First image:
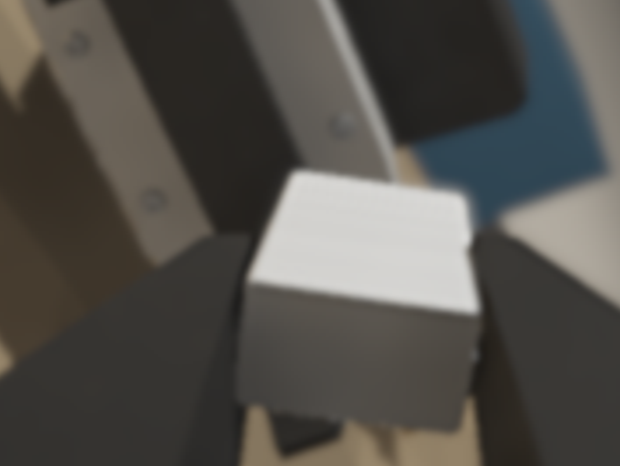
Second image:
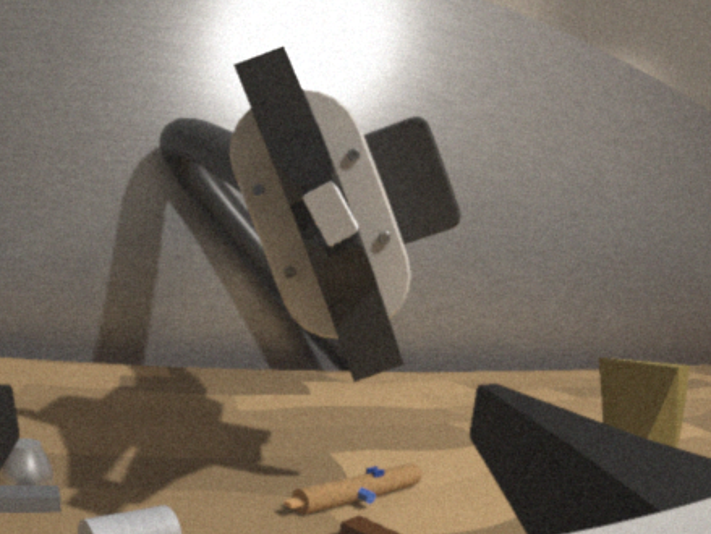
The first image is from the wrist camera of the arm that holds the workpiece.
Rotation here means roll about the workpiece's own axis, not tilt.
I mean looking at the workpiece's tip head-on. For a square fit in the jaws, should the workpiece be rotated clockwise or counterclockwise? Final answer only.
clockwise

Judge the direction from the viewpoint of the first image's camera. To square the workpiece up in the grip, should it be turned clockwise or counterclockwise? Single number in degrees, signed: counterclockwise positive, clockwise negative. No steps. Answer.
8

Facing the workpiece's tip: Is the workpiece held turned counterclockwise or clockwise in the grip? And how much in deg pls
counterclockwise, 8 degrees

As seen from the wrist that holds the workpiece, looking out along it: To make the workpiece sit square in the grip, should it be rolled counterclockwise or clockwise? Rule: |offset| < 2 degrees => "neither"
counterclockwise
